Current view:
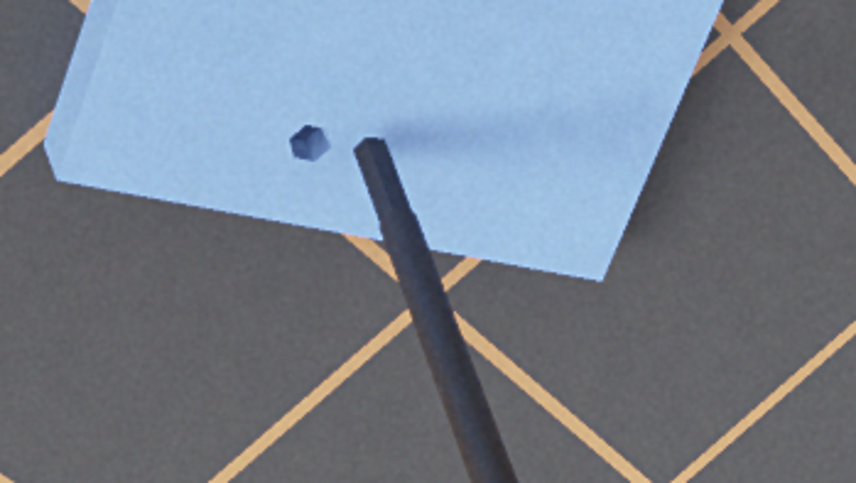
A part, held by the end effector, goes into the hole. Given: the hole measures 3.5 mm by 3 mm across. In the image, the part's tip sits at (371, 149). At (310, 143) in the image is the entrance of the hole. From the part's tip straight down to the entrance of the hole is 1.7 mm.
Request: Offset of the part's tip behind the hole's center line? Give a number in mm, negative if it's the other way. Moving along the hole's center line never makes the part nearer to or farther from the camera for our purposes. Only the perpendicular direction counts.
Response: 2.0

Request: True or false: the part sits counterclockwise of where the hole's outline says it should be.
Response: True.

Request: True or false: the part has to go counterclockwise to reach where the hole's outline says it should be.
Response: False.

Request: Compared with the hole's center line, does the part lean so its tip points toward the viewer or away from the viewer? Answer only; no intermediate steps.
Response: Toward

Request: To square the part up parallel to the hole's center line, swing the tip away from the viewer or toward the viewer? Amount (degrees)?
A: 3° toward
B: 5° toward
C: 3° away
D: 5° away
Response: D

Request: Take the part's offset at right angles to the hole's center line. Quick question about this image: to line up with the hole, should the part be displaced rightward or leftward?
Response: It should be displaced leftward.
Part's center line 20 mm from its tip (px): (428, 303)
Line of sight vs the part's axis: 37°
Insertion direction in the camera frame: [-0.47, -0.52, 0.72]
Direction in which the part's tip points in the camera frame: [-0.40, -0.62, 0.67]
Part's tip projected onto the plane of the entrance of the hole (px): (365, 140)
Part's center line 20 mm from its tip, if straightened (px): (443, 275)
